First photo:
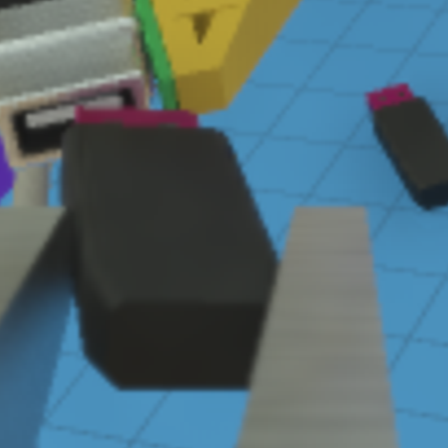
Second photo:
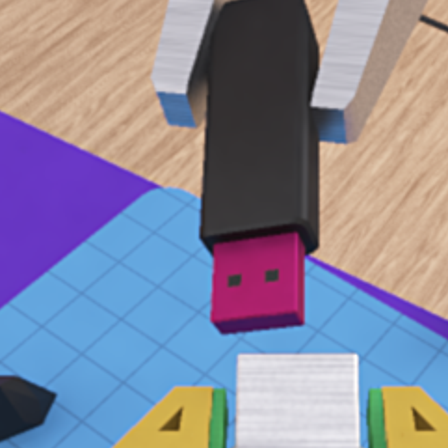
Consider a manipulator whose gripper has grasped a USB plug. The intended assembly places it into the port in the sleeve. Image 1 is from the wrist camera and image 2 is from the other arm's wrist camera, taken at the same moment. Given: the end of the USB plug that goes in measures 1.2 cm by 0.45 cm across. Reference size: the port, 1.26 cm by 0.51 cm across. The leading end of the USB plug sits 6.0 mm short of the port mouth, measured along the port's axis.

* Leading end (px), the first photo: [134, 129]
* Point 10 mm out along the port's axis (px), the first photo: [84, 157]
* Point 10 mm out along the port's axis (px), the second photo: [297, 298]
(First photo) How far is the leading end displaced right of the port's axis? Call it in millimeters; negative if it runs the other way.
+5.4
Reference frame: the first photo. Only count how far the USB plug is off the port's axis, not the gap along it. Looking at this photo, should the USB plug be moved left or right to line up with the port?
It should be moved left.
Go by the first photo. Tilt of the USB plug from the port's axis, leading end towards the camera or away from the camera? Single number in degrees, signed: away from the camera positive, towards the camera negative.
+3
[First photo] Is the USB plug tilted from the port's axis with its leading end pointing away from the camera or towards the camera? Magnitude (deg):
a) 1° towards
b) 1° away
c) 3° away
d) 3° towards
c
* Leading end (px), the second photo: [257, 324]
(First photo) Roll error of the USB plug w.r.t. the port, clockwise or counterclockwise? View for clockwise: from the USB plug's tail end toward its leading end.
Clockwise
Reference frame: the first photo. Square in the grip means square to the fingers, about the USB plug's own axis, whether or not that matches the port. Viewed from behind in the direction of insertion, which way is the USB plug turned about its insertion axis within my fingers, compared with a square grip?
Clockwise
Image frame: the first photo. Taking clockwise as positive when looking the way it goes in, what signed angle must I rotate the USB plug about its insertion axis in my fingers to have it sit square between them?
-7°
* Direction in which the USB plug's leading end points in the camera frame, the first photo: [-0.23, -0.36, 0.90]
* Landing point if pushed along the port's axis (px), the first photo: [128, 109]
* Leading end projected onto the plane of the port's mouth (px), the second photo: [256, 364]
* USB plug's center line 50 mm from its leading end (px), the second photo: [265, 29]
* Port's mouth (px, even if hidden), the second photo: [297, 365]
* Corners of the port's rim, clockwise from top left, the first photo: [9, 112], [132, 86], [142, 131], [21, 158]
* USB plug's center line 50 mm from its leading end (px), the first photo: [189, 330]
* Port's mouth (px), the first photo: [76, 122]
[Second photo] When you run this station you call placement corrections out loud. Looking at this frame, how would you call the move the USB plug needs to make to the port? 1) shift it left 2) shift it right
2
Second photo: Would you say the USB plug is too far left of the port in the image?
Yes
